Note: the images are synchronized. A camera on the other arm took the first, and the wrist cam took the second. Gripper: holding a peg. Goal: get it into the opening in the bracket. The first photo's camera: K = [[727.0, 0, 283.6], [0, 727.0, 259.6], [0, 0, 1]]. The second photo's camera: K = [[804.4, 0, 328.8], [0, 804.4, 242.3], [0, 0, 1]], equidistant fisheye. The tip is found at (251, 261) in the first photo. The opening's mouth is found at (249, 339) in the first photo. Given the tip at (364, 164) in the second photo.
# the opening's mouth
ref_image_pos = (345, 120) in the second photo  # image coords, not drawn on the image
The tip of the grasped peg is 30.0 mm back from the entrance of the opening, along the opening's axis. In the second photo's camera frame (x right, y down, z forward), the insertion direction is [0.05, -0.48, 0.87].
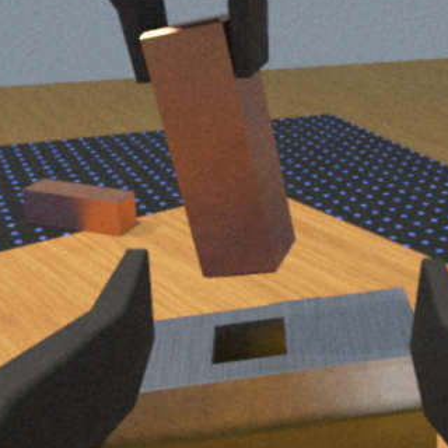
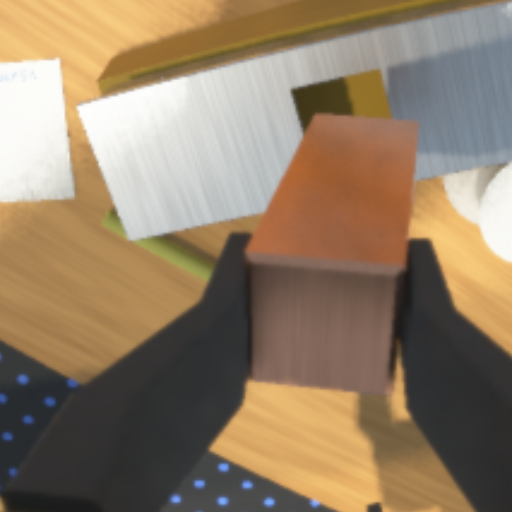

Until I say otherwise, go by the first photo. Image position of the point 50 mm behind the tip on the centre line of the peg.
(215, 109)
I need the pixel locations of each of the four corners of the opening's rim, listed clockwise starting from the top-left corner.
(214, 326), (284, 316), (287, 354), (210, 364)
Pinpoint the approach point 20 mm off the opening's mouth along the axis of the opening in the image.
(240, 288)
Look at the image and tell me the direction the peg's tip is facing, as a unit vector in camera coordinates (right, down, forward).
[0.20, 0.91, 0.36]
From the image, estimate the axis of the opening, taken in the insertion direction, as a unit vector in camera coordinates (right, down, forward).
[0.13, 0.90, 0.42]
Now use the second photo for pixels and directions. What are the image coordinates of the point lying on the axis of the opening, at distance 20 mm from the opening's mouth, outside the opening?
(343, 147)
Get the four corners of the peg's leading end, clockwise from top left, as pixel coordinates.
(320, 117), (414, 124), (407, 210), (318, 202)
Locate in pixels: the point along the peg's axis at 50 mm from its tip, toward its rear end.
(340, 257)
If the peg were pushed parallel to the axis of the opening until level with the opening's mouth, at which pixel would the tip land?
(366, 121)
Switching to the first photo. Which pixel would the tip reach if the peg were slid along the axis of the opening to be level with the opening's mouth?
(264, 339)
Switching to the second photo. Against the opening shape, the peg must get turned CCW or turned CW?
CCW
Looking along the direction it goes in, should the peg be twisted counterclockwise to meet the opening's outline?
Yes.
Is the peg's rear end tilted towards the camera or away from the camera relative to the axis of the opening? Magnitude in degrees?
towards, 2.6 degrees
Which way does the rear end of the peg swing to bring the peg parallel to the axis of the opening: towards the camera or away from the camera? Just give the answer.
away
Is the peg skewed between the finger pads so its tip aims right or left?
right
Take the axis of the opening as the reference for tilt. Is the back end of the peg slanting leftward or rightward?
It slants leftward.
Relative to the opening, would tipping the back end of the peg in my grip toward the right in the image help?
Yes
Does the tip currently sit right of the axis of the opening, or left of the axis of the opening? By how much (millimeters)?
right, 5.6 mm
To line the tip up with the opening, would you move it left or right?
left
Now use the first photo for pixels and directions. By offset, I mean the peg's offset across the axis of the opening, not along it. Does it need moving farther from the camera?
Yes.
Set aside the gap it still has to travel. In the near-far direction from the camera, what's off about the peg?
It's too near the camera.
